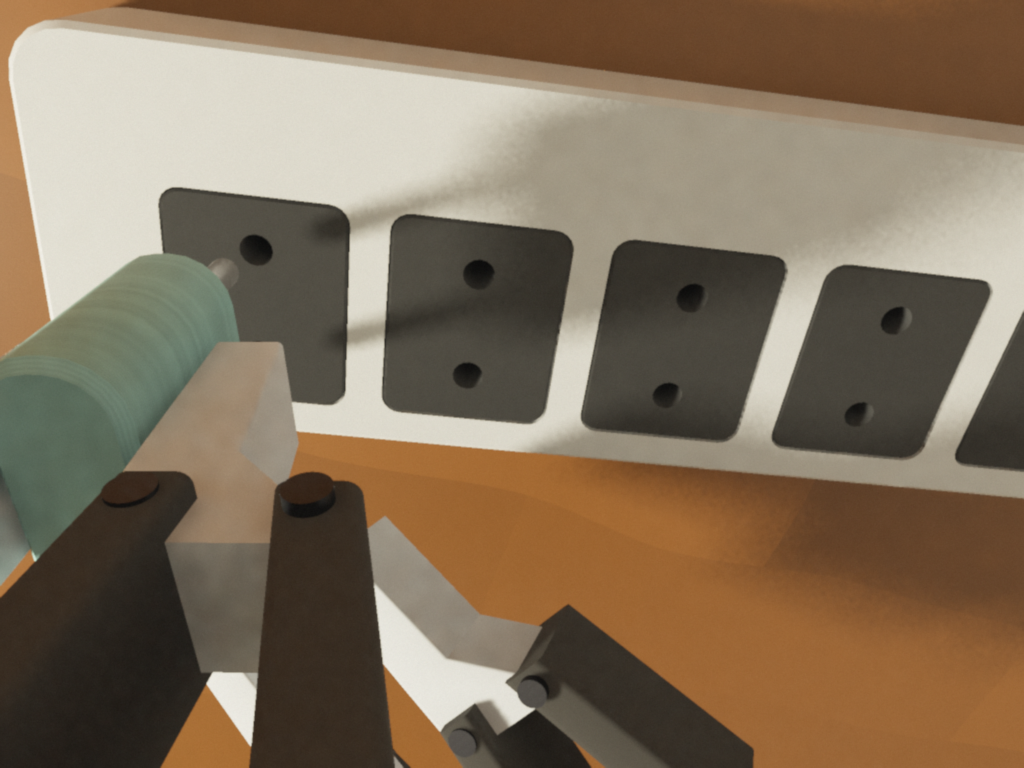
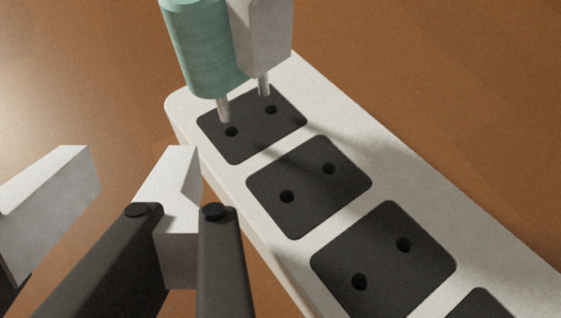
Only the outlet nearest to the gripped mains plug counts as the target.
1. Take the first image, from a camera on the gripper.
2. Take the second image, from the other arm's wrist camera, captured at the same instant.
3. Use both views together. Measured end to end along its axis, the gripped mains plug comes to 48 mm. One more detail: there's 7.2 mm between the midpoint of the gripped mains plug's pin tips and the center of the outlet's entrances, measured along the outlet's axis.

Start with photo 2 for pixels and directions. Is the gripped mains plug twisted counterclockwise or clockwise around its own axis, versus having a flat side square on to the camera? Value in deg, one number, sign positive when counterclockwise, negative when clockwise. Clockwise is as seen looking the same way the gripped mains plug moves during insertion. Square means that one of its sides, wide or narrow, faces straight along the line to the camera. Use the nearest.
+33
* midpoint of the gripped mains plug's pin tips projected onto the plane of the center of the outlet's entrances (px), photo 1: (248, 308)
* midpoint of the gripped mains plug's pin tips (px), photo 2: (245, 106)
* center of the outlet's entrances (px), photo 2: (251, 120)
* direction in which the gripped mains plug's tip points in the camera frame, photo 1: [0.04, -0.48, 0.87]
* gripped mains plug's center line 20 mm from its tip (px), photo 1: (186, 388)
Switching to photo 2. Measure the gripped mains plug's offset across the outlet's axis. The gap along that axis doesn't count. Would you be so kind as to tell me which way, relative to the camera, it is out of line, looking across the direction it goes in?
Away from the camera
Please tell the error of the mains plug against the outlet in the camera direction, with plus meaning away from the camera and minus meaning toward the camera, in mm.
+0.9 mm
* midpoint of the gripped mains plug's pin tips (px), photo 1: (236, 326)
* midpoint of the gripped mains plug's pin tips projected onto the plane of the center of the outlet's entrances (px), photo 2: (247, 119)
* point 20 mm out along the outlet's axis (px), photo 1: (222, 360)
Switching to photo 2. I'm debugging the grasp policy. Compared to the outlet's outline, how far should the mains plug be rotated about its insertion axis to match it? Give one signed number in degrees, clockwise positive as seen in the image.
7°
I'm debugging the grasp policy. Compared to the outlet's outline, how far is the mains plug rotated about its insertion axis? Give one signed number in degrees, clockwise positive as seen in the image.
-7°
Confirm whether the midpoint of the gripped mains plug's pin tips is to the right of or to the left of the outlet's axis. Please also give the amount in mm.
left, 1.5 mm
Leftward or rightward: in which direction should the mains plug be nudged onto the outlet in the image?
Rightward
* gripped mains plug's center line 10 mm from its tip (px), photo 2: (242, 85)
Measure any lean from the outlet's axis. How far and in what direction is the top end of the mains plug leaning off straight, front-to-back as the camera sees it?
3° away from the camera
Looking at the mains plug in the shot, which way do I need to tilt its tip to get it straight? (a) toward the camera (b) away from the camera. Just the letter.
b
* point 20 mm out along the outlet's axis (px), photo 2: (246, 82)
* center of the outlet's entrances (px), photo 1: (257, 304)
